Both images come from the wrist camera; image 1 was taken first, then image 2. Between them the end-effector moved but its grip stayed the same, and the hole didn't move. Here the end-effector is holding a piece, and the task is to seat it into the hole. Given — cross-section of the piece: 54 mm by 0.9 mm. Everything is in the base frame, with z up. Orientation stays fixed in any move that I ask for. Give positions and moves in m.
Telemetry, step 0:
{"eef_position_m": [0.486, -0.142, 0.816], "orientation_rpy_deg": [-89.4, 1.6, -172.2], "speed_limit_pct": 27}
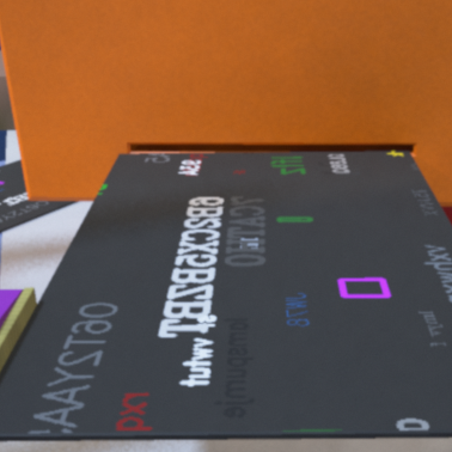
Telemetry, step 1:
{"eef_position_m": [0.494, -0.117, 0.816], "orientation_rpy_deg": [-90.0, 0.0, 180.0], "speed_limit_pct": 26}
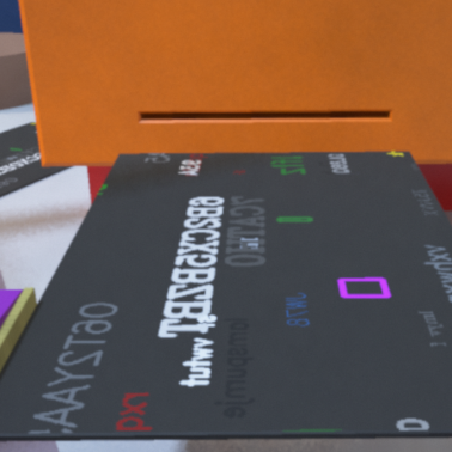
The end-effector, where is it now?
[0.494, -0.117, 0.816]
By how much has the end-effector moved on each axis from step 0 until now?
[0.008, 0.025, 0.000]
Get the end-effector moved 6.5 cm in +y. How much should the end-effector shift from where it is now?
[0.000, 0.065, 0.000]
